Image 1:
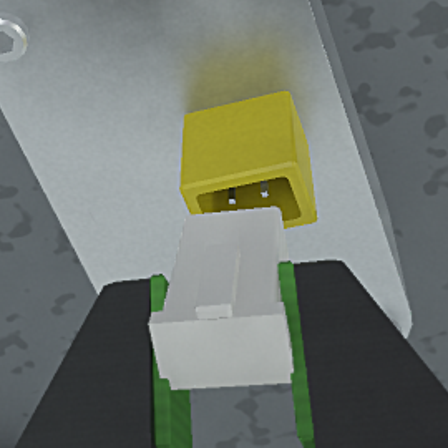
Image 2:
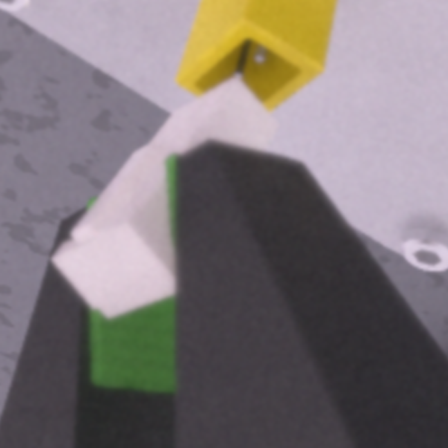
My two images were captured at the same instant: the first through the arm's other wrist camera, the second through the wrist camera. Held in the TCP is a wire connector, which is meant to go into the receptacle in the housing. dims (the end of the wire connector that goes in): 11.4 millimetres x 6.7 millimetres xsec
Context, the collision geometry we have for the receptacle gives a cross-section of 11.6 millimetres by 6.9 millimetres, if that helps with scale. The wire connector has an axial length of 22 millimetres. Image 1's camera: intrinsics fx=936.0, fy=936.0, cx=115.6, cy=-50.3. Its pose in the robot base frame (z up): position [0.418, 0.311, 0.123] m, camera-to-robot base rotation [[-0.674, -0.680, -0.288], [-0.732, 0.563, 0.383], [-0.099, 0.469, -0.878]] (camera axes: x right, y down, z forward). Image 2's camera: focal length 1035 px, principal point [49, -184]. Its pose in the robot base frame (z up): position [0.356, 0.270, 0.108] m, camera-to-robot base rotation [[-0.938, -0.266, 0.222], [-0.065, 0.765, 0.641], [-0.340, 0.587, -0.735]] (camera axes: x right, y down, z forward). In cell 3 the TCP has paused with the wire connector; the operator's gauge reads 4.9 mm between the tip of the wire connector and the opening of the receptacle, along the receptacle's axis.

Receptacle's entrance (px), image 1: [248, 206]
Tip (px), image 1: [236, 235]
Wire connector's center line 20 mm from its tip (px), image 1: [223, 338]
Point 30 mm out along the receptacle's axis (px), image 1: [256, 431]
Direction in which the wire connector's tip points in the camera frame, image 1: [0.19, -0.21, 0.96]
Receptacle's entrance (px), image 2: [245, 78]
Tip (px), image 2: [225, 118]
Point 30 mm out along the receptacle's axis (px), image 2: [175, 349]
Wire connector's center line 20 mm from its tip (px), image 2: [127, 254]
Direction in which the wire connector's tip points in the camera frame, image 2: [0.56, -0.41, 0.72]
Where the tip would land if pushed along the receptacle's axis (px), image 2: [235, 82]
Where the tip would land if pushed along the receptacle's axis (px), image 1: [235, 206]

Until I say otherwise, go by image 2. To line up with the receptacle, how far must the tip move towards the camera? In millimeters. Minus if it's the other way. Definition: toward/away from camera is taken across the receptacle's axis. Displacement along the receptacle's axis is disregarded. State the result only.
1.2

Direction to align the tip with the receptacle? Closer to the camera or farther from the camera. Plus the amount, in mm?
Closer, 1.2 mm

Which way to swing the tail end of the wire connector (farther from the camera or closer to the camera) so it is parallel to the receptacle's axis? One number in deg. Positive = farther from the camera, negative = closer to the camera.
7

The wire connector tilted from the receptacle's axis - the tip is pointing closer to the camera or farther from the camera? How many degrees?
Farther, 7°

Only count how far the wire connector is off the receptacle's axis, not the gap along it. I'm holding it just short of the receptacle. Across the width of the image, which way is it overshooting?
To the left.

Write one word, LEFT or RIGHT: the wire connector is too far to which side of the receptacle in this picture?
LEFT

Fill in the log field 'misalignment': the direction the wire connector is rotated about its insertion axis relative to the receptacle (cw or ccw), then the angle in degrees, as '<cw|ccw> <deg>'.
cw 7

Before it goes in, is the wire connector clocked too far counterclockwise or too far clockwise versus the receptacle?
clockwise

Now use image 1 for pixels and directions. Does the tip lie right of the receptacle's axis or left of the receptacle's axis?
Left
